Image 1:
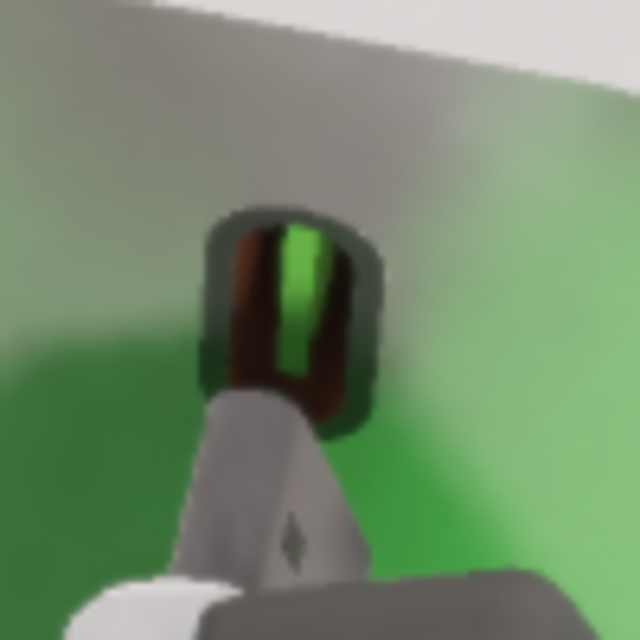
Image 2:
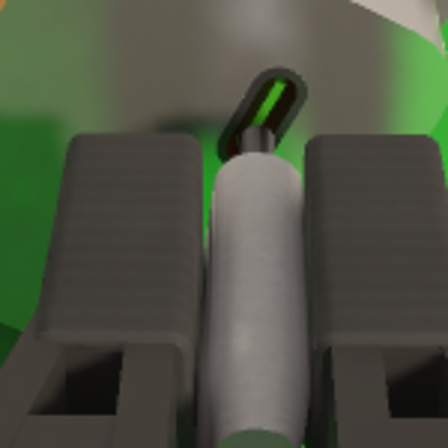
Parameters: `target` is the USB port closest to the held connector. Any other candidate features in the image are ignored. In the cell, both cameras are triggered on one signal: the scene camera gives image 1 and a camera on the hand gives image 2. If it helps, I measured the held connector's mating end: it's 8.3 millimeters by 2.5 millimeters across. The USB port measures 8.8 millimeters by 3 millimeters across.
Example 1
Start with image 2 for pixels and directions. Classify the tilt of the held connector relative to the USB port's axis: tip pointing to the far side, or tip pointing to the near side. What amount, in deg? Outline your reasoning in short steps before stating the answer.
If it were straight, the held connector would be seen about 32° from end-on
It's seen about 32° from end-on
Its rear end leans 32 - 32 = 0°
Answer: 0°
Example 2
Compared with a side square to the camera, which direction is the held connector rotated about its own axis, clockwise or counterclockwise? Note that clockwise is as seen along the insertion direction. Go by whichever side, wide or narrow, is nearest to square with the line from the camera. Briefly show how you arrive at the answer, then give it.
Across its tip, its midline runs from (236, 166) to (267, 170)
Square to the camera, that would run from (236, 168) to (268, 168)
So it's rolled about 8° clockwise
Answer: clockwise
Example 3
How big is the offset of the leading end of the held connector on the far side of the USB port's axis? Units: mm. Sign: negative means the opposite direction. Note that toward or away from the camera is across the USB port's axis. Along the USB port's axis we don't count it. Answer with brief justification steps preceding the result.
Image 2: tip at (252, 168), USB port at (261, 120)
Image 1: tip at (293, 477), USB port at (290, 325)
Let g be the gap along the axis, d the offset away from image 2's camera, and s the offset to the right in image 2
s ≈ -0.7 mm
In image 2 it looks 3.8 mm out along the axis: 0.5 g + 0.87 d = 3.8
In image 1 it looks 3.7 mm out along the axis: 0.83 g + 0.46 d - 0.31 s = 3.7
Solving: g = 2.6 mm, d = 2.9 mm
Answer: 2.9
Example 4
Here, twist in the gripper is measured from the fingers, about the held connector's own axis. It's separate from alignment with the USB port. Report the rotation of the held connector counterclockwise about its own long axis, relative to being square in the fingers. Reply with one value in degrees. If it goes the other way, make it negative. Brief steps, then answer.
Across its tip, its midline runs from (236, 166) to (267, 170)
Square in the fingers, that would run from (236, 168) to (268, 168)
So it's rolled about 8° clockwise
Answer: -8
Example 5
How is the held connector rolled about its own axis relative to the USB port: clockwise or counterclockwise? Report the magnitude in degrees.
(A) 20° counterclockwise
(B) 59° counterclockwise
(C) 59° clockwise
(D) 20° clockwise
A
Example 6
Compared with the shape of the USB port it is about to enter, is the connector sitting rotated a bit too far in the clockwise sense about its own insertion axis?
No
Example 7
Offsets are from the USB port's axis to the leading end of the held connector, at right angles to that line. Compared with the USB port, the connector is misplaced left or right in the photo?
Left
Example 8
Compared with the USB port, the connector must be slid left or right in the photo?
Right
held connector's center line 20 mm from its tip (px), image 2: (252, 320)
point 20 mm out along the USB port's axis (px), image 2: (262, 265)
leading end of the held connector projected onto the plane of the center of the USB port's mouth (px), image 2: (252, 151)
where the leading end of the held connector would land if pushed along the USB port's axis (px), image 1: (313, 393)
